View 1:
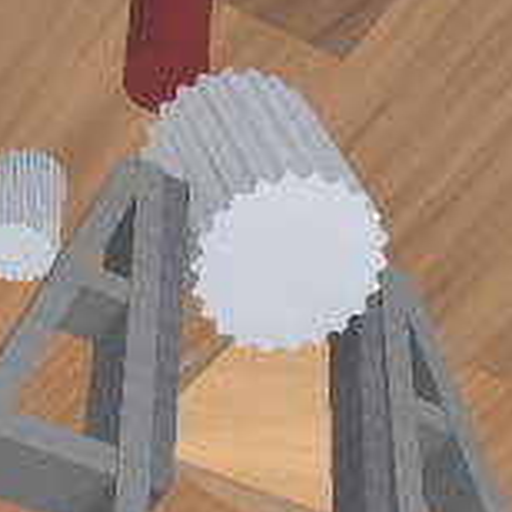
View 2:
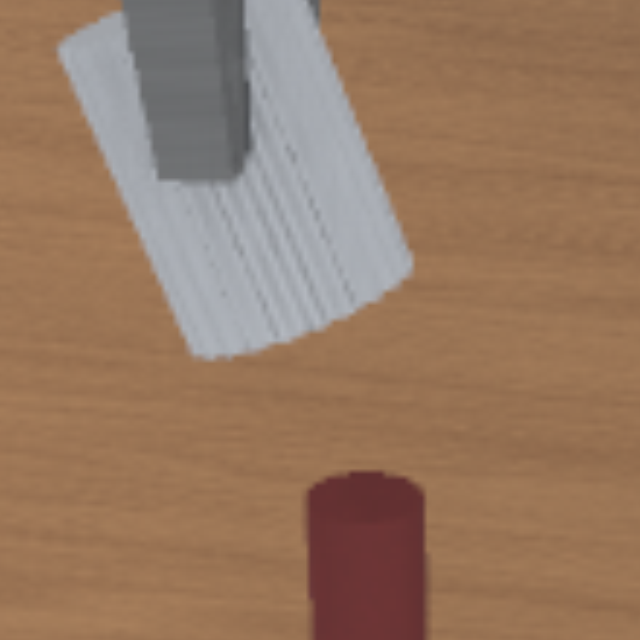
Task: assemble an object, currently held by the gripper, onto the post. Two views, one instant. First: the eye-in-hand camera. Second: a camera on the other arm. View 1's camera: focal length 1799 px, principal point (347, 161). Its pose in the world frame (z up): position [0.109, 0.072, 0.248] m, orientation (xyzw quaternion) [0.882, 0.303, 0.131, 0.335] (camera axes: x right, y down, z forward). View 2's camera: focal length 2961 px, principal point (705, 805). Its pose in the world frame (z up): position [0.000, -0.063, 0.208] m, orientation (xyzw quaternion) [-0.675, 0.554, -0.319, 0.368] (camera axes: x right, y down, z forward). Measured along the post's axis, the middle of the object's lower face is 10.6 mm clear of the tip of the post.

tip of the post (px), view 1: (165, 81)
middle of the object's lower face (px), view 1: (230, 151)
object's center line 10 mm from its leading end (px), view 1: (259, 205)
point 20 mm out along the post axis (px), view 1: (153, 245)
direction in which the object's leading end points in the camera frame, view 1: [-0.28, -0.42, 0.86]
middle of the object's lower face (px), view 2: (302, 307)
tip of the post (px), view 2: (364, 497)
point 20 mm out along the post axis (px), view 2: (352, 188)
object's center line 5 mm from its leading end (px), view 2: (270, 232)
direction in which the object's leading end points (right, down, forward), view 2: [0.33, 0.85, 0.41]
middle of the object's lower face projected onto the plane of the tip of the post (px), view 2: (310, 464)
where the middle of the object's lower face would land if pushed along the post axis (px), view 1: (232, 68)
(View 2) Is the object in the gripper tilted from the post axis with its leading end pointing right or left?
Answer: right
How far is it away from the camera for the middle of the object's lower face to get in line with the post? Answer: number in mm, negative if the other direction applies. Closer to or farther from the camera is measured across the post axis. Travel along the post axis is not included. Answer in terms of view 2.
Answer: -5.0
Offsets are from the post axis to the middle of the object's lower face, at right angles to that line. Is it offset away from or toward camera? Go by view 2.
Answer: Away
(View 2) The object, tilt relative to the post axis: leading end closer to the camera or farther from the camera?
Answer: closer
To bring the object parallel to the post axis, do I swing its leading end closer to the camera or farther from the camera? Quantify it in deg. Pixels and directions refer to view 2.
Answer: 9° farther
